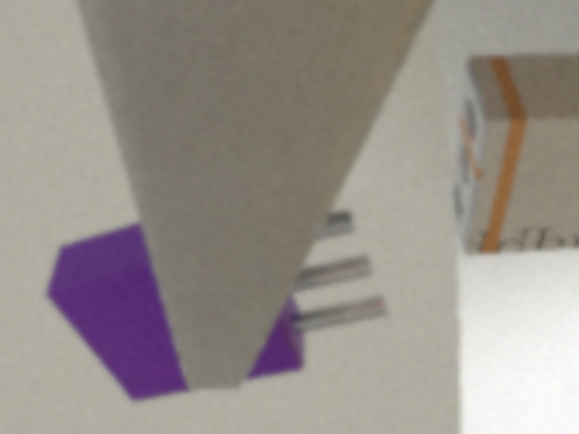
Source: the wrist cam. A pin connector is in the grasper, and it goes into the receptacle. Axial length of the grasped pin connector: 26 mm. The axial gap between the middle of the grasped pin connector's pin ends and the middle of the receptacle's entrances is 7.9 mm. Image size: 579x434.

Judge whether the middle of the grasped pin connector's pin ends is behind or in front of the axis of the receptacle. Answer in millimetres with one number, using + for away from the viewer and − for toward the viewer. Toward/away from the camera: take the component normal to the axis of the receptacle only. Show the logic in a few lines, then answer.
Tip at (371, 264), receptacle at (464, 163)
Gap along the axis ≈ 7.9 mm
Pushed straight in, it lands at (464, 257)
Its miss has a component of 9.2 px away from the viewer
Scale that way ≈ 2.45 px/mm
Offset = 9.2 / 2.45 = 3.8 mm
Answer: 3.8
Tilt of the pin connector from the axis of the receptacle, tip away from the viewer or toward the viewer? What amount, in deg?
toward, 13 degrees
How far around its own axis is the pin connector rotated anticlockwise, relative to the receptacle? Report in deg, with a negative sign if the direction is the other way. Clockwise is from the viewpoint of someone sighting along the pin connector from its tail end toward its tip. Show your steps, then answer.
Across its tip, its midline runs from (350, 211) to (388, 311)
Matched to the receptacle, that would run from (351, 224) to (387, 298)
So it's rolled about 14° anticlockwise
Answer: 14
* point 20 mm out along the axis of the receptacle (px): (210, 185)
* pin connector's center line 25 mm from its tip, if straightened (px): (77, 293)
